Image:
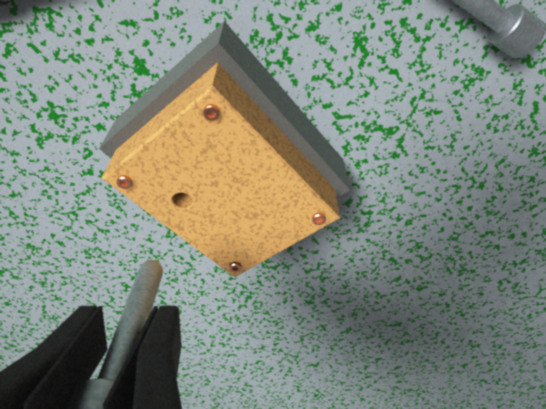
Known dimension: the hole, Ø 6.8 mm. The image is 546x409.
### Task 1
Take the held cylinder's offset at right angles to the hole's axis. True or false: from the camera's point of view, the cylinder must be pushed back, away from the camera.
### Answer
True
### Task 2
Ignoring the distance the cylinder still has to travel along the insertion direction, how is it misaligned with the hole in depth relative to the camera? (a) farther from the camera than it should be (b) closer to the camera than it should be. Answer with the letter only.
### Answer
b
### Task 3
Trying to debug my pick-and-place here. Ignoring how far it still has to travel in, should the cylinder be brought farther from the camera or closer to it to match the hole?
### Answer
Farther
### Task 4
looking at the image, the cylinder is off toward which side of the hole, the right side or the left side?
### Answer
the left side
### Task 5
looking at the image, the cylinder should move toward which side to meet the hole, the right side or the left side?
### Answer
the right side
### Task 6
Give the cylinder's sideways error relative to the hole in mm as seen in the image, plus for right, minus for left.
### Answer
-3.4 mm
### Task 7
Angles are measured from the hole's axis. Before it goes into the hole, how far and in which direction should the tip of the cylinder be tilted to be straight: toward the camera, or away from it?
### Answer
2.0° toward the camera
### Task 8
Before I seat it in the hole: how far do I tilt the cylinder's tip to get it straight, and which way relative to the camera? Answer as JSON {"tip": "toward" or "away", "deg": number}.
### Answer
{"tip": "toward", "deg": 2.0}
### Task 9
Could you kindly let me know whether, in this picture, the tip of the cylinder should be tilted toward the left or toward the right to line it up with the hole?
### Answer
The tip should be tilted toward the left.
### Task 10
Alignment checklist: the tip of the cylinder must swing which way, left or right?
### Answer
left
